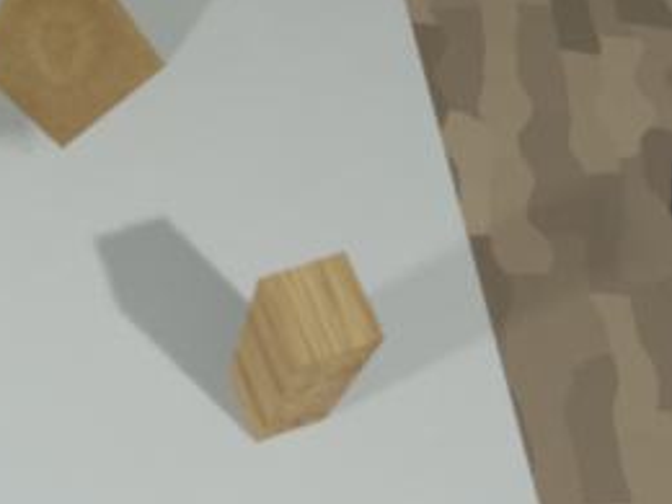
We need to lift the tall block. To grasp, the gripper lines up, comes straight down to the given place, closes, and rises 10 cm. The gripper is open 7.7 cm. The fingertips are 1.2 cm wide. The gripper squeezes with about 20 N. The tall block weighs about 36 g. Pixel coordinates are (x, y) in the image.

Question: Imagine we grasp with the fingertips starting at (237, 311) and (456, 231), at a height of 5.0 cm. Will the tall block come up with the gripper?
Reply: No.
